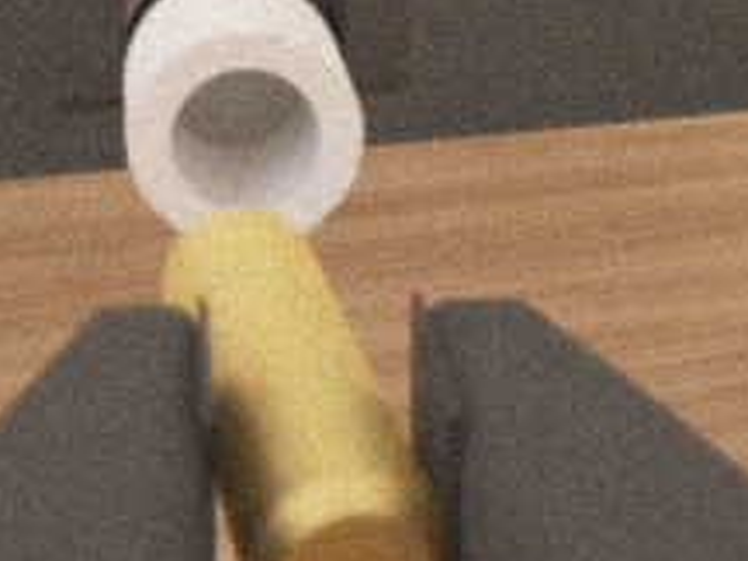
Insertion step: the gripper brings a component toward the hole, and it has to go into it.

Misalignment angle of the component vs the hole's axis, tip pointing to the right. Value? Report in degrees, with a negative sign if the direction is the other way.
-4.9

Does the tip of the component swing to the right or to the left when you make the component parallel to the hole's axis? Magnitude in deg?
4.9° right

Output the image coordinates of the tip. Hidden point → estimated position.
[236, 272]

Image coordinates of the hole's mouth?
[245, 140]

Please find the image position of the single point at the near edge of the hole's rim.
[232, 69]

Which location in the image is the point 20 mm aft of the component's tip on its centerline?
[289, 412]

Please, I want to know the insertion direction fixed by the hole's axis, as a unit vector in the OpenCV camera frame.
[-0.03, -0.23, 0.97]

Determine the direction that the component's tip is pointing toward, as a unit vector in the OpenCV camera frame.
[-0.11, -0.22, 0.97]

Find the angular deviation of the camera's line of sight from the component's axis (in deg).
24.9

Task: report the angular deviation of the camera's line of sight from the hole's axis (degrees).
20.1

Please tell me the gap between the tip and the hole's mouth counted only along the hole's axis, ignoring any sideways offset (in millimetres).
22.7
